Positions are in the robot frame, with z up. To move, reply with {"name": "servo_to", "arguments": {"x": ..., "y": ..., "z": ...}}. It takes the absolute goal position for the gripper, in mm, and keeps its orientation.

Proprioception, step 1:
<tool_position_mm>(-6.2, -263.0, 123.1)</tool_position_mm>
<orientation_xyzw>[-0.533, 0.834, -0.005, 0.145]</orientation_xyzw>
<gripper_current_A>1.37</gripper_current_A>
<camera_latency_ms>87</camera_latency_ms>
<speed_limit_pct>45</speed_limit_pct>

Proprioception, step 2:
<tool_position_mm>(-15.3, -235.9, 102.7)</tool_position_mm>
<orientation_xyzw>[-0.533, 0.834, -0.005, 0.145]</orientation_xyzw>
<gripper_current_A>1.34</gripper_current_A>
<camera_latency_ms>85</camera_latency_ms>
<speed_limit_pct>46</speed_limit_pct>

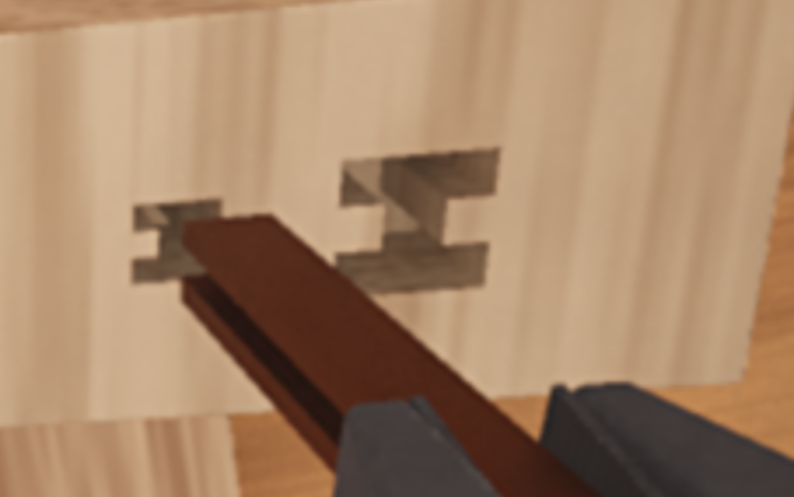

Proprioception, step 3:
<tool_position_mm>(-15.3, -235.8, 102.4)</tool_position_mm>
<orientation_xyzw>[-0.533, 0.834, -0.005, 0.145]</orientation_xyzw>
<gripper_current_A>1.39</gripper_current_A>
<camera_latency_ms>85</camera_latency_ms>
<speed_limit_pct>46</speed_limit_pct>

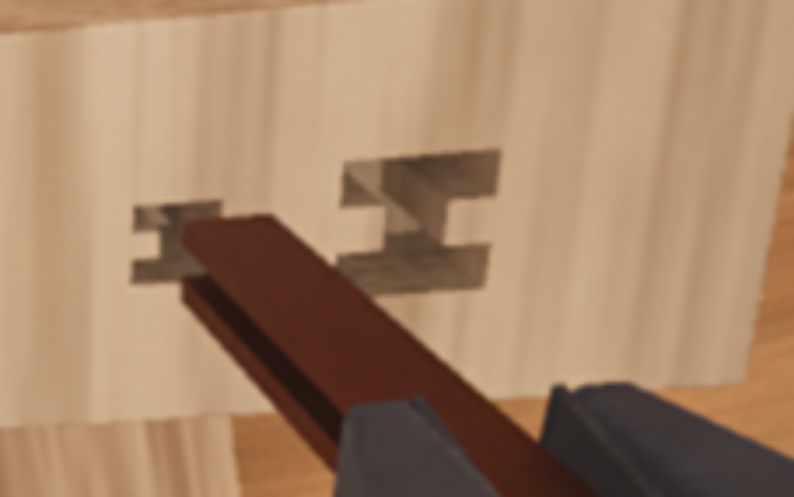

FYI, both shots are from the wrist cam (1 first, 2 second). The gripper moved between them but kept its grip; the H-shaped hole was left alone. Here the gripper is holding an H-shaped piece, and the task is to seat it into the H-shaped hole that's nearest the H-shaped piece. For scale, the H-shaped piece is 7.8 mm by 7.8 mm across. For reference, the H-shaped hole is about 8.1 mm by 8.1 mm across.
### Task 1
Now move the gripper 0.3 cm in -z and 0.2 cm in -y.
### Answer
{"name": "servo_to", "arguments": {"x": -15.3, "y": -237.8, "z": 99.4}}
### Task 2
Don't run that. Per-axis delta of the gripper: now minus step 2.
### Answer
(0.0, 0.1, -0.3)
